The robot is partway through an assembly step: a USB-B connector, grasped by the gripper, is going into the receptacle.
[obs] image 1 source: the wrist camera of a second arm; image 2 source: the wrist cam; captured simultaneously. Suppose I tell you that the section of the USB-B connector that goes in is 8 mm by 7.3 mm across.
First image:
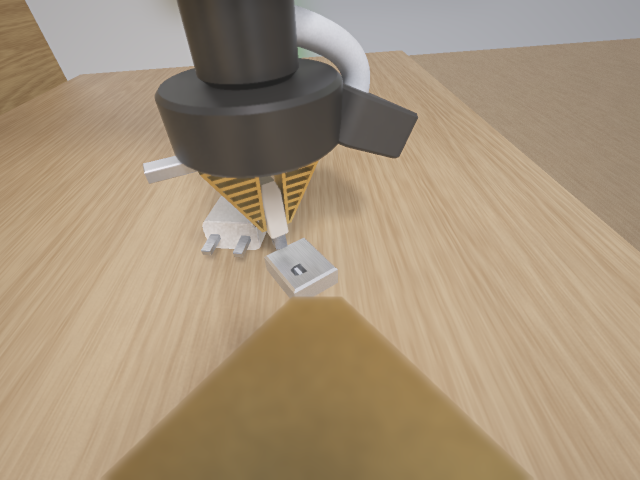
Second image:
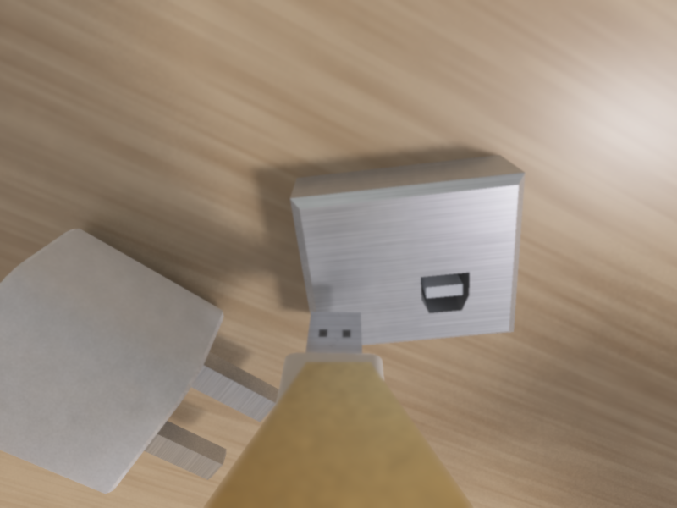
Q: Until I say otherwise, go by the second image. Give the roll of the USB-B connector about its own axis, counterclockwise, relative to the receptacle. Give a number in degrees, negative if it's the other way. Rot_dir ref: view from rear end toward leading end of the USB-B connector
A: -7
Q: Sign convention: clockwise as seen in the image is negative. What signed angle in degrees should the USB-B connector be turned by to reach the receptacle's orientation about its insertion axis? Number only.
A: 7
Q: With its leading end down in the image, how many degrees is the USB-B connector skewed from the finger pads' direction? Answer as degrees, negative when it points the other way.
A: -3
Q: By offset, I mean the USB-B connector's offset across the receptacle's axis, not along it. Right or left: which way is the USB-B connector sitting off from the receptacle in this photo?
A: left
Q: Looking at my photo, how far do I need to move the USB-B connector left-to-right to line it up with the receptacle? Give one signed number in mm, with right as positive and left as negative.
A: +19 mm
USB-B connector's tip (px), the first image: [279, 245]
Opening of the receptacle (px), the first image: [298, 270]
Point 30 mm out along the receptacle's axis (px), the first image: [292, 231]
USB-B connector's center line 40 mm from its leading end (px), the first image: [267, 190]
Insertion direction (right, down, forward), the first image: [0.06, 0.75, 0.66]
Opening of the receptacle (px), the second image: [445, 293]
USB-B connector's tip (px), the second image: [336, 329]
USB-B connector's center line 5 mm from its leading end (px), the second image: [335, 349]
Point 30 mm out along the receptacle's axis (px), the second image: [501, 430]
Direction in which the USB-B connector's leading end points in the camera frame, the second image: [0.02, -0.47, 0.88]
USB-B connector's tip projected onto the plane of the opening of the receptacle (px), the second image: [336, 307]
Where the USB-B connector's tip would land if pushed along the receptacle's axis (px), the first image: [281, 252]
